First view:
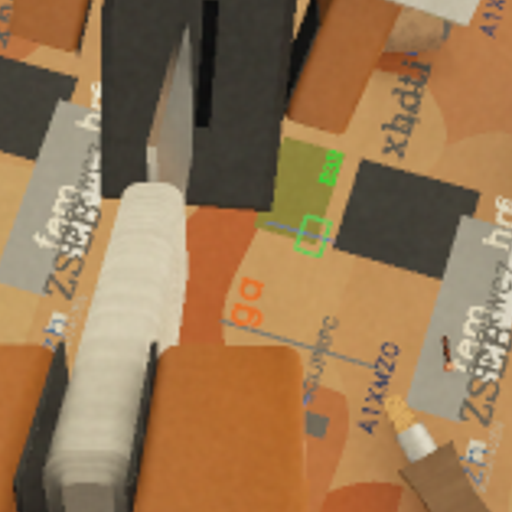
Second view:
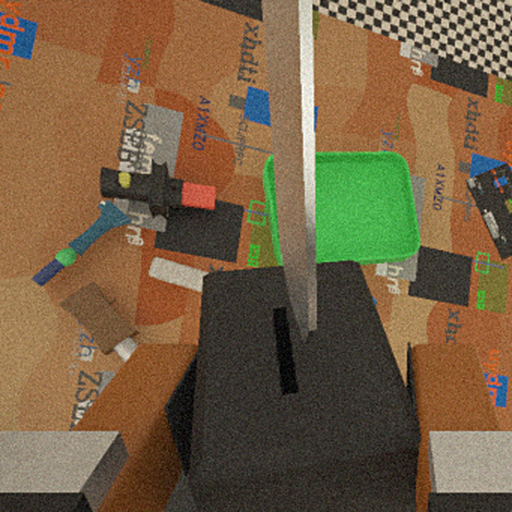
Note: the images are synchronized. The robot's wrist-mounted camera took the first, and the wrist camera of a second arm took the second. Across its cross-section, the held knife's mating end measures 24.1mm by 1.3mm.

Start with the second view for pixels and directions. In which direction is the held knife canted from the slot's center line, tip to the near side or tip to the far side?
Far side
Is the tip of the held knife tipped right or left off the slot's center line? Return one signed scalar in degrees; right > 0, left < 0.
-2
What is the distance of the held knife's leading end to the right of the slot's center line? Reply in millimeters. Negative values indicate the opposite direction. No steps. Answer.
+3.1
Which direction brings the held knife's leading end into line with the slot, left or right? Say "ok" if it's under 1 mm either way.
Left
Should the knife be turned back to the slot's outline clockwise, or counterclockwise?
clockwise
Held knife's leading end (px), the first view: (189, 75)
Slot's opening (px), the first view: (206, 67)
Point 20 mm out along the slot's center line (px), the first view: (204, 107)
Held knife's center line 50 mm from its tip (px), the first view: (167, 178)
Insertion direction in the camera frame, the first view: [-0.03, -0.60, 0.80]
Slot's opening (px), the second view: (283, 345)
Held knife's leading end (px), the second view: (298, 321)
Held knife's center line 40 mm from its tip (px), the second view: (286, 76)
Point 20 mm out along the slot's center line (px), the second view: (271, 250)
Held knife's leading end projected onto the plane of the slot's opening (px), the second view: (300, 343)
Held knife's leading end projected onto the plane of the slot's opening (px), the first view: (190, 65)
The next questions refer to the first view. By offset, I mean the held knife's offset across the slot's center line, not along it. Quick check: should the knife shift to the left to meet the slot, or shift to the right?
It should shift to the right.
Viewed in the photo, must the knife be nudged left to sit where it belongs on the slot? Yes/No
No
